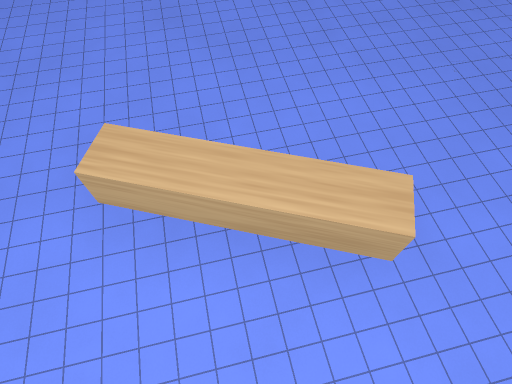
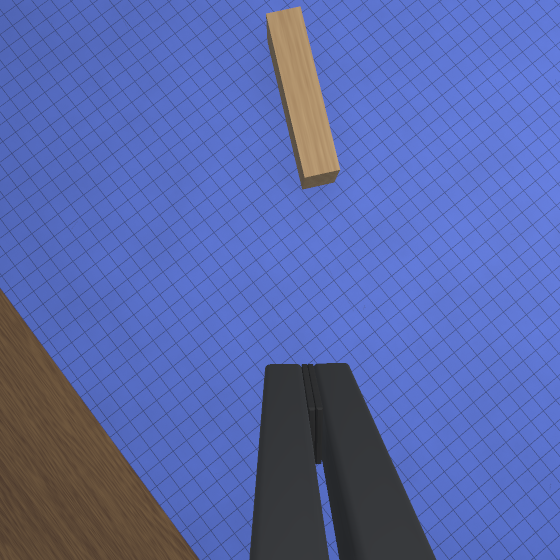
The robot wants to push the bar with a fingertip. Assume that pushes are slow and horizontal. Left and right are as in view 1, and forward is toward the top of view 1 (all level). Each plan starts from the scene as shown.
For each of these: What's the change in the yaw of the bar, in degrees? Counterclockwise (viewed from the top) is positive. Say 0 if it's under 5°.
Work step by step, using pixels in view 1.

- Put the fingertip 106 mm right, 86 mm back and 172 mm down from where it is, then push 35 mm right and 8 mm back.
Center of mass: (243, 190)
Path: (71, 156) to (128, 167)
Looking along the push, its line passes 1 mm left of the center of mass.
That leaves almost no lever to turn it.
Answer: 0

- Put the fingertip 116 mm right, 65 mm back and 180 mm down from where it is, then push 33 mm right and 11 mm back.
Center of mass: (243, 190)
Path: (101, 137) to (149, 150)
Looking along the push, its line passes 14 mm left of the center of mass.
The fingertip meets that side 84° from head-on, so it slides along it, and the force ends up near the center of mass.
Answer: 0
